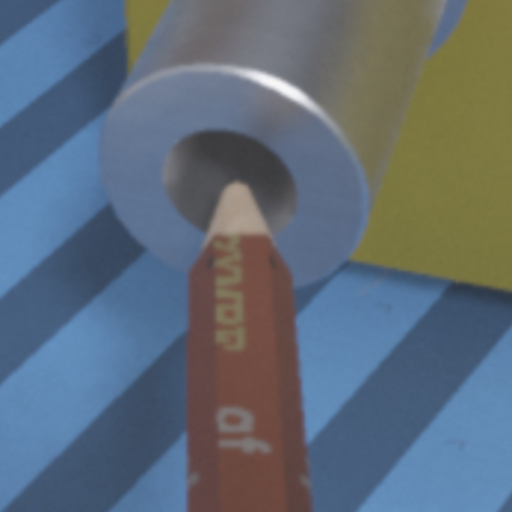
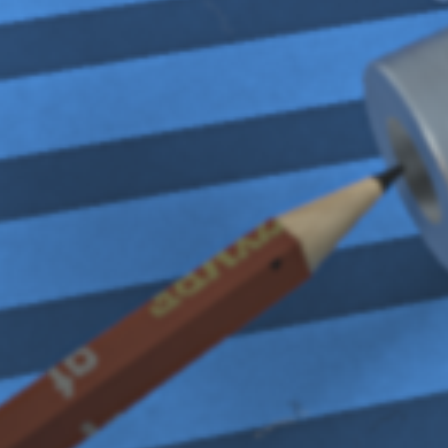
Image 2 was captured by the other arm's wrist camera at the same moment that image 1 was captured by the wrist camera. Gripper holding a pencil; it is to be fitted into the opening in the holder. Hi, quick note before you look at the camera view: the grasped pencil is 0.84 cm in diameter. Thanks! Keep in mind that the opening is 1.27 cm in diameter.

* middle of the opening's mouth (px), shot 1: [229, 187]
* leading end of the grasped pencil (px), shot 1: [235, 173]
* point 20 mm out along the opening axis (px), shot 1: [161, 336]
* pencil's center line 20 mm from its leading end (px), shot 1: [240, 296]
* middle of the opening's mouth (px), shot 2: [413, 170]
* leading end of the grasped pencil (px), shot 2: [402, 167]
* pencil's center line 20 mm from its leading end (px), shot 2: [258, 269]
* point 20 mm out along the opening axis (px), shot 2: [241, 251]
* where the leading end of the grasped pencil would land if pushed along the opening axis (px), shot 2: [416, 160]
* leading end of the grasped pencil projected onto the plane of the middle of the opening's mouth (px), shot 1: [240, 161]
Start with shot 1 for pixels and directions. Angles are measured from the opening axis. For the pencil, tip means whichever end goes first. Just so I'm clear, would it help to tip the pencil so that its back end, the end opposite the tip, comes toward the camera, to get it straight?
No
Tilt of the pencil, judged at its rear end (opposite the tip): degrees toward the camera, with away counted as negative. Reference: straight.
15.3°
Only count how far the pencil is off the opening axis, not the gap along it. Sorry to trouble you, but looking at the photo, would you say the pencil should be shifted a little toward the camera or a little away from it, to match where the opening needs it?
away
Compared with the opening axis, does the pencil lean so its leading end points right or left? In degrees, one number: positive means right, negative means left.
-12.7
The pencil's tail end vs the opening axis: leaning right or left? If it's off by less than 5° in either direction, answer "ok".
right
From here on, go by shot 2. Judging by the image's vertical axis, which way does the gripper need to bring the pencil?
Down
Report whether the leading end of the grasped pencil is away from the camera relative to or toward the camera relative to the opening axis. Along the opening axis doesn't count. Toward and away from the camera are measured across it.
toward
